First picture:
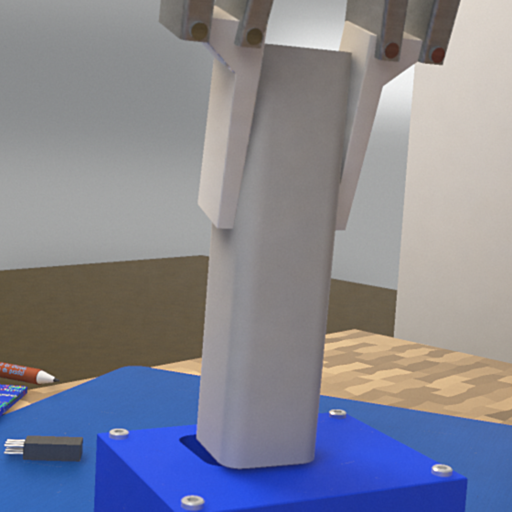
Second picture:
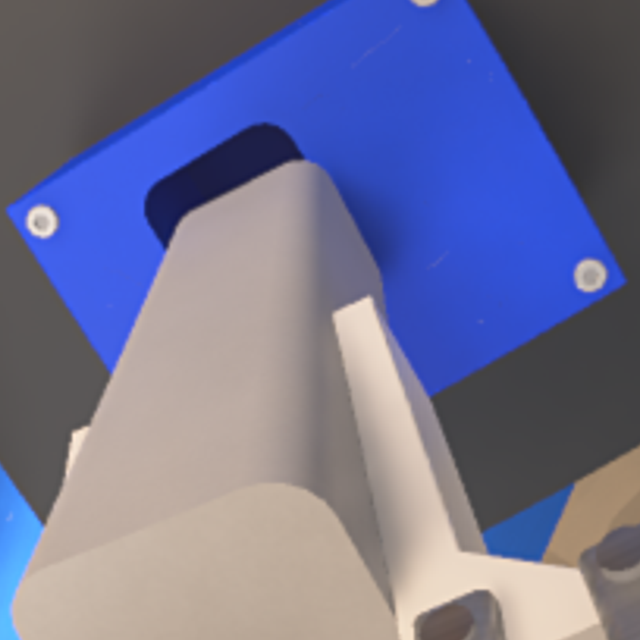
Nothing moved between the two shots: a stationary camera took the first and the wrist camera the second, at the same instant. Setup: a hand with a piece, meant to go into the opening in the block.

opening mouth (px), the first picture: [236, 446]
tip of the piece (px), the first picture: [254, 446]
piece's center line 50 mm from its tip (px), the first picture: [267, 288]
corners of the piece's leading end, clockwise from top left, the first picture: [191, 432], [279, 426], [321, 461], [225, 469]
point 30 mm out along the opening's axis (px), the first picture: [242, 353]
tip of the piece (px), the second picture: [278, 261]
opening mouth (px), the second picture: [247, 226]
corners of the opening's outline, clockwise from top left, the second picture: [131, 196], [275, 110], [363, 254], [219, 336]
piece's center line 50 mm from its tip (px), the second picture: [265, 365]
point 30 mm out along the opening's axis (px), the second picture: [230, 269]
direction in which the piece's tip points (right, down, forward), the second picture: [0.12, -0.16, 0.98]
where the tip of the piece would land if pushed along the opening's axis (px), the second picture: [279, 257]
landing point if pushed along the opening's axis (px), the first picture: [253, 454]
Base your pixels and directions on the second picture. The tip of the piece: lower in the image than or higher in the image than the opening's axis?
lower
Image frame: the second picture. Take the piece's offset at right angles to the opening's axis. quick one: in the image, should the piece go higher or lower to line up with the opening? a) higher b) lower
a
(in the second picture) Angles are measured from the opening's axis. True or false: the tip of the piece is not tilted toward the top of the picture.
False
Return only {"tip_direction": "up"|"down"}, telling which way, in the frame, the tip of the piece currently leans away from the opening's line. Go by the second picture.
{"tip_direction": "up"}
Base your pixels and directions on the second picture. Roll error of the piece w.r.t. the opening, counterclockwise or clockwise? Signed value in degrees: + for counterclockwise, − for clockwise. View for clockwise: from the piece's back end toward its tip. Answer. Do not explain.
-4
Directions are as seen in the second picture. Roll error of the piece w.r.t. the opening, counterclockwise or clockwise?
clockwise
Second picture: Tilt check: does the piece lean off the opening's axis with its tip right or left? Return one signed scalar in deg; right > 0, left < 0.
-1
